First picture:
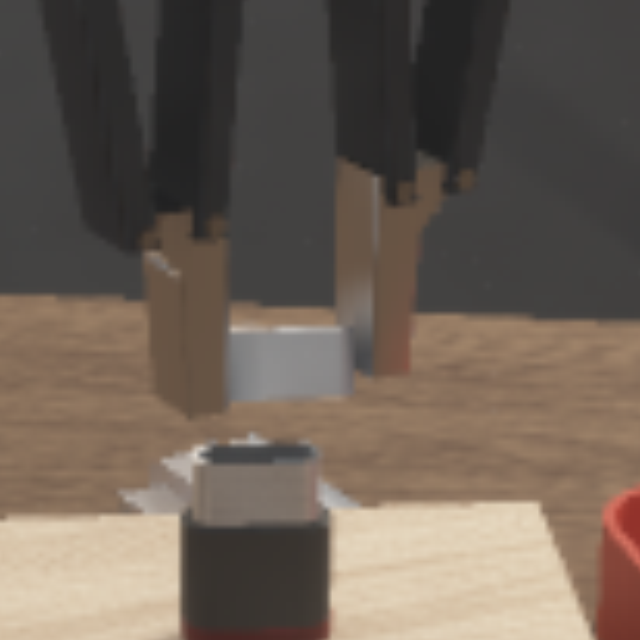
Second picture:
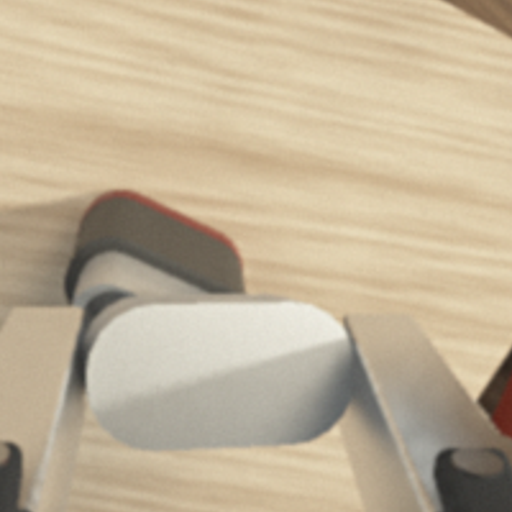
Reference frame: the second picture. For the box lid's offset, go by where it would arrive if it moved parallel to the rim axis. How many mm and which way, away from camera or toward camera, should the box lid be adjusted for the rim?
2 mm away from the camera.
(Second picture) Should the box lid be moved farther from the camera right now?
Yes
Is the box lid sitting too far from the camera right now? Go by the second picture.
No
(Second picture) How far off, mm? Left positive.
-7 mm
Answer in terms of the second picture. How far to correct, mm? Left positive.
7 mm
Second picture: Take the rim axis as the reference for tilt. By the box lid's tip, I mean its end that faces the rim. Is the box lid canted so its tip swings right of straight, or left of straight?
Left
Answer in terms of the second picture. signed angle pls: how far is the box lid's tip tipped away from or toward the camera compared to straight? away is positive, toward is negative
+18°
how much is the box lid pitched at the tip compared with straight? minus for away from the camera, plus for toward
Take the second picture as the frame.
-18°
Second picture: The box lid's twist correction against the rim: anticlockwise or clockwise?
The twist correction is clockwise.
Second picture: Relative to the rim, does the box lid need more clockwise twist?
Yes.
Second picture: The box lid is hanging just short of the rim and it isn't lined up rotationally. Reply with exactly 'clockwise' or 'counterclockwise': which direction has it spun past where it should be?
counterclockwise
